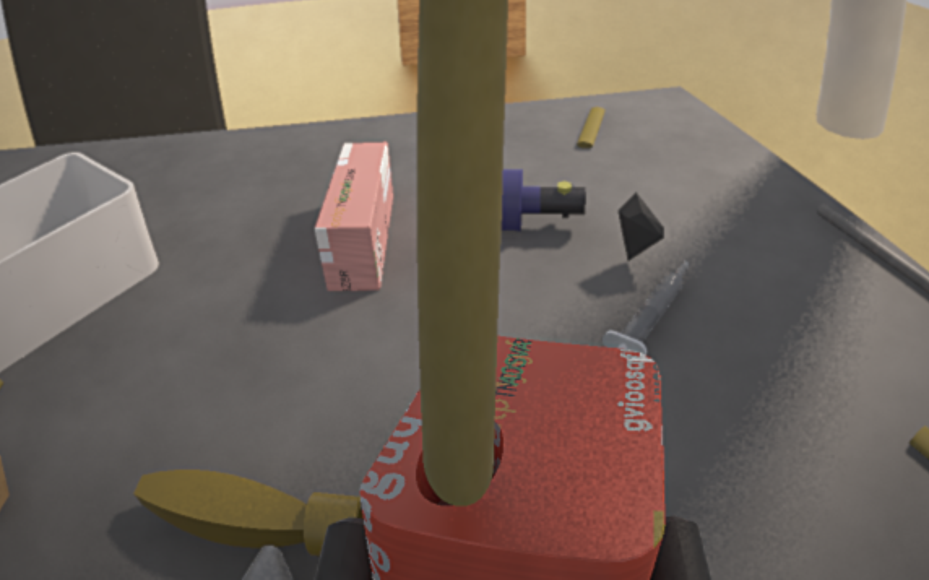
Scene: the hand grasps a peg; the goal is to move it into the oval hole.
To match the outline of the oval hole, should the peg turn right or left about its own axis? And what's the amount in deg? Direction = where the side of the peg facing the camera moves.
Left, 18°
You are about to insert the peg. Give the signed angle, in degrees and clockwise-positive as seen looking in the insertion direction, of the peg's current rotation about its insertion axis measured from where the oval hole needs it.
-18°
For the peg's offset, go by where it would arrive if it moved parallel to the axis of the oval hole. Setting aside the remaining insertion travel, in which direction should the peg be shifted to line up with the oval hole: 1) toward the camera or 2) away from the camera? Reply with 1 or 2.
2
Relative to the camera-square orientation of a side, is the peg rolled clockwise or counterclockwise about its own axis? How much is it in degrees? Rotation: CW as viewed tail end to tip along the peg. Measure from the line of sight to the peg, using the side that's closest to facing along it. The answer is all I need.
Counterclockwise, 3°
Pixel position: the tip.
[457, 455]
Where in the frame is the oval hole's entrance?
[461, 455]
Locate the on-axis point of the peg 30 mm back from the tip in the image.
[460, 98]
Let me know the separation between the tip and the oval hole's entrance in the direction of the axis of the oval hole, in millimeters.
4.4 mm
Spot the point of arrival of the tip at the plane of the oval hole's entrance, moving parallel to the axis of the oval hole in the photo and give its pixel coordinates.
[458, 490]
